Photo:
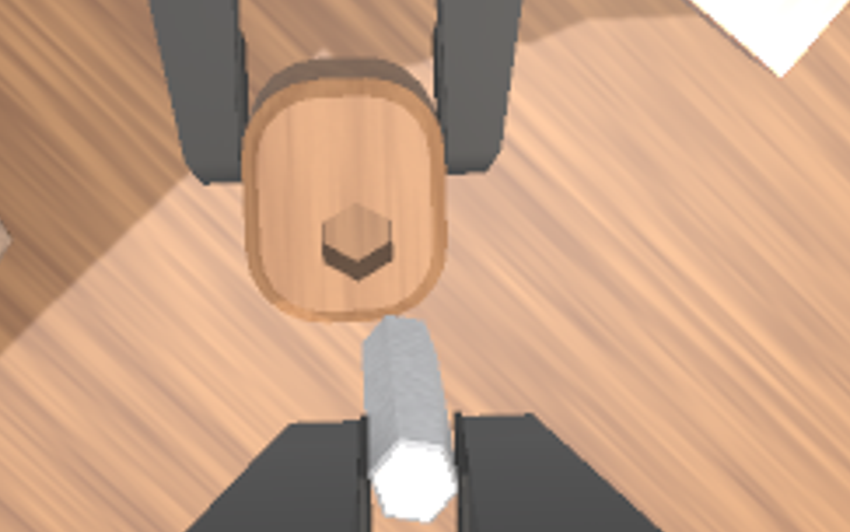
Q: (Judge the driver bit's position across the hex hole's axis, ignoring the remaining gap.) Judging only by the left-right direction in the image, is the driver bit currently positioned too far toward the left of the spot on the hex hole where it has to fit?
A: No

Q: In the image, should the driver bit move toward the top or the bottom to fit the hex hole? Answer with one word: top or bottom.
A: top

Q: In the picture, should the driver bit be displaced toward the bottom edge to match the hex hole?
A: No

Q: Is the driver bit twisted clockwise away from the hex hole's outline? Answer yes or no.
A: No

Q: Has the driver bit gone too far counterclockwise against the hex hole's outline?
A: Yes
